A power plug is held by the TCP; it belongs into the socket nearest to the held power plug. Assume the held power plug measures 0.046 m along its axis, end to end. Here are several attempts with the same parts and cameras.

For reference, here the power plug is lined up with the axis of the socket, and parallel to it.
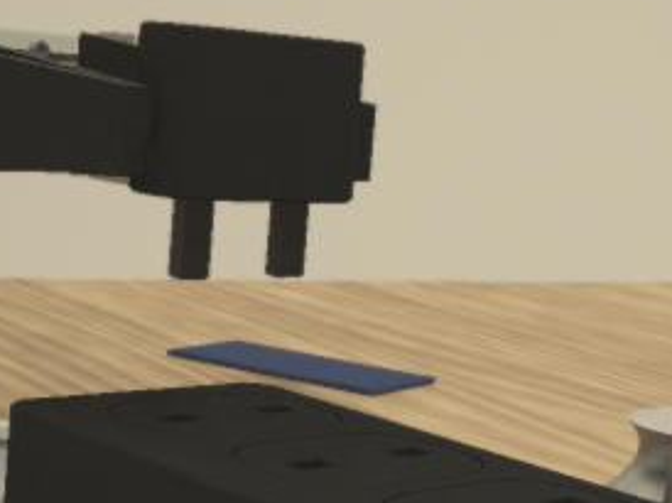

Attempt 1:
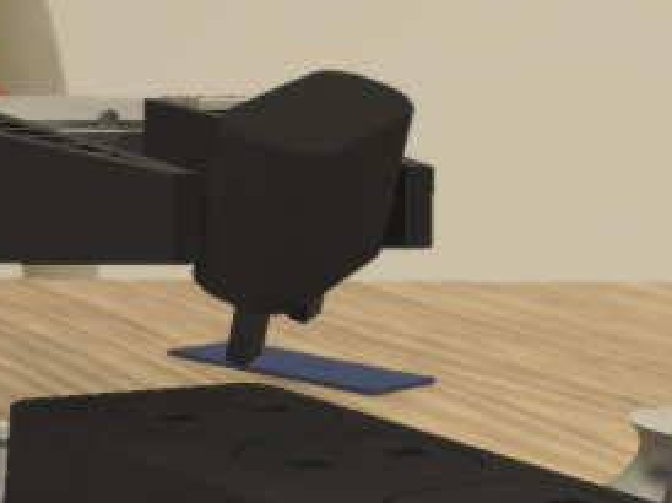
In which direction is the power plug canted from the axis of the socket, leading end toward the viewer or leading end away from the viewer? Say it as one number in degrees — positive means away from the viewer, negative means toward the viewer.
20

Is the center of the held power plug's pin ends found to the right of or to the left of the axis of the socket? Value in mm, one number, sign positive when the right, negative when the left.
7.6

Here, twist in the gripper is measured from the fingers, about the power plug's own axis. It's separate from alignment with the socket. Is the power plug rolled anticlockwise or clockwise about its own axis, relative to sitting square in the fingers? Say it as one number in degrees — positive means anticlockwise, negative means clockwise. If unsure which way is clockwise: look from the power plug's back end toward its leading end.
30

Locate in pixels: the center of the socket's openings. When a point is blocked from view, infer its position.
(226, 413)

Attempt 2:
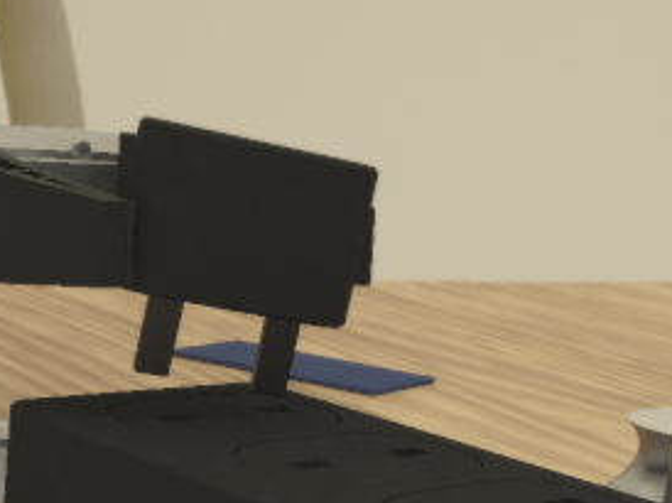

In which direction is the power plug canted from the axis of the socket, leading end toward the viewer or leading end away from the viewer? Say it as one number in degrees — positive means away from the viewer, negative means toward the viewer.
-1

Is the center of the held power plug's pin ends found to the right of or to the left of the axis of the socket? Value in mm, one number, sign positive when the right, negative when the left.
-3.7

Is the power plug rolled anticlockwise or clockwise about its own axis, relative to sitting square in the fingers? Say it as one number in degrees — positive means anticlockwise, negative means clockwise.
-22

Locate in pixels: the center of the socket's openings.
(226, 413)
